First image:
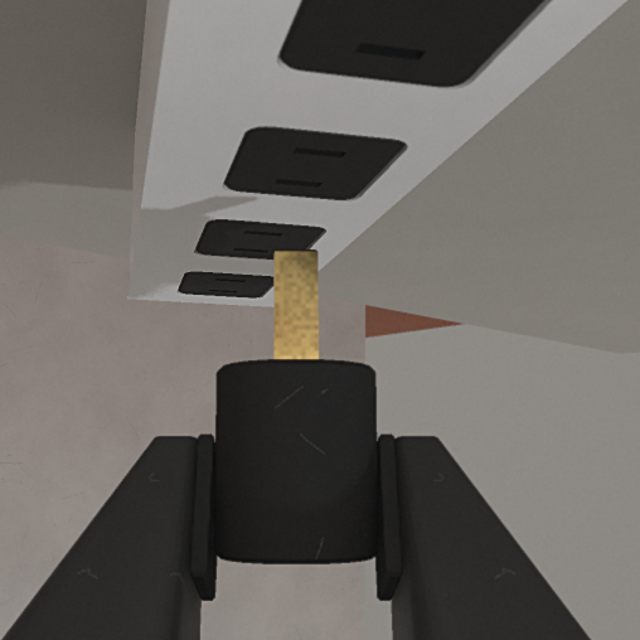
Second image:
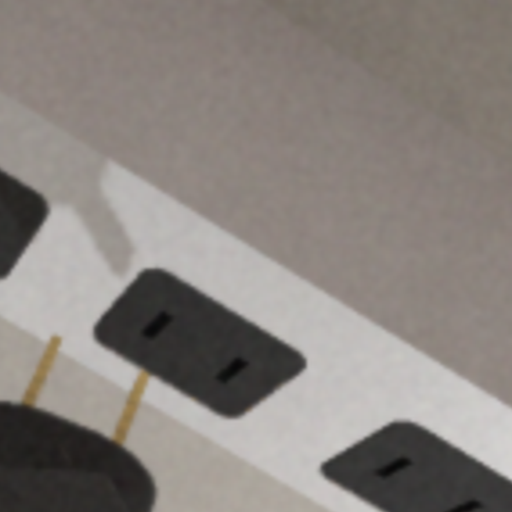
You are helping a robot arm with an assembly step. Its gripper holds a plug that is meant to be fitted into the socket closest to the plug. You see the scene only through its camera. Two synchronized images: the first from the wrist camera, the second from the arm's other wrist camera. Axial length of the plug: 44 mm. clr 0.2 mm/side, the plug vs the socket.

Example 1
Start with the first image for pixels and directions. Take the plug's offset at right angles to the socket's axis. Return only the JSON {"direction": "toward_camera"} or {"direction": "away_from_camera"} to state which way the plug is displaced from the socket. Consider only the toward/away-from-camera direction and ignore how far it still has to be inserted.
{"direction": "away_from_camera"}
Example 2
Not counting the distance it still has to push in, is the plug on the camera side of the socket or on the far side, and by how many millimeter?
On the far side, 11.6 mm.
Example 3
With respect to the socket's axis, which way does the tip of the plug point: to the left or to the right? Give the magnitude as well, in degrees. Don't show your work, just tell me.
left, 1°
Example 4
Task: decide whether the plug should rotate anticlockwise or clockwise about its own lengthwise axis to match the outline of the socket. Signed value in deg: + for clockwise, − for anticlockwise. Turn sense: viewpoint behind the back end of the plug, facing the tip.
13
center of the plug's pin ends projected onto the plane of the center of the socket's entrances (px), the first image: (297, 194)
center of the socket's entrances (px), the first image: (308, 168)
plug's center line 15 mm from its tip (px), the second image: (60, 451)
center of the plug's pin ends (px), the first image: (296, 261)
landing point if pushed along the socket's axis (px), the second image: (121, 310)
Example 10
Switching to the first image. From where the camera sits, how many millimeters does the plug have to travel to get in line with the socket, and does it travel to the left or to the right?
1.6 mm, to the right
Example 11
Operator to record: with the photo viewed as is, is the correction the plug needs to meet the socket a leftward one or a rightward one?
Rightward
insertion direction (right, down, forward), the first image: [0.01, -0.99, 0.13]
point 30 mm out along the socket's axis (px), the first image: (305, 382)
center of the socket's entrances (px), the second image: (194, 348)
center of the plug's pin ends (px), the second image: (97, 364)
